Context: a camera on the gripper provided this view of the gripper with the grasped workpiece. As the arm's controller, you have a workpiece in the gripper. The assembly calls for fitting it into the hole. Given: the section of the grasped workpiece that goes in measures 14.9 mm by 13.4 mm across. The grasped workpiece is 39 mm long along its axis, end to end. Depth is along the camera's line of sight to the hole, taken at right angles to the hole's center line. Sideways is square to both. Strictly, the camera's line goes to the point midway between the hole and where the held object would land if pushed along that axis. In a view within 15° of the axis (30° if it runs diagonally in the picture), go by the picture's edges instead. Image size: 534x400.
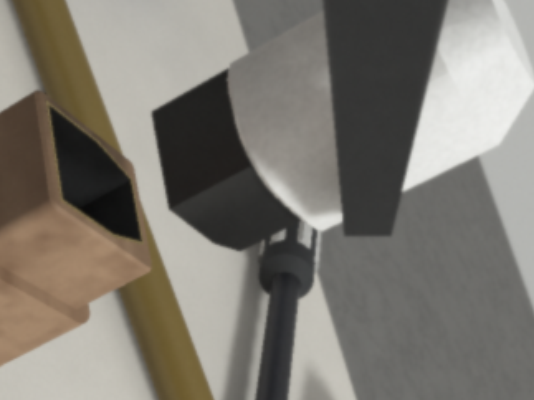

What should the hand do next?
Move the workpiece 6.3 mm toward the top of the picture and 4.6 mm further from the camera. Then guide it straight in.
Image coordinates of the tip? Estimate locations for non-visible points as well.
(196, 191)
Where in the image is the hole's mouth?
(97, 182)
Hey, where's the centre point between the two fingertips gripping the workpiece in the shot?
(366, 119)
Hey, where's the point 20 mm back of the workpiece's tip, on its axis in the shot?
(348, 111)
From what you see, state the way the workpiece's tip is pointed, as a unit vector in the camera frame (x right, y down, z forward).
[-0.87, 0.35, 0.35]
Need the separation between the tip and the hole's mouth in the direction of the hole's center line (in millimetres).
12.5
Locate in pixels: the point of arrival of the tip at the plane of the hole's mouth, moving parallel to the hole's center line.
(110, 238)
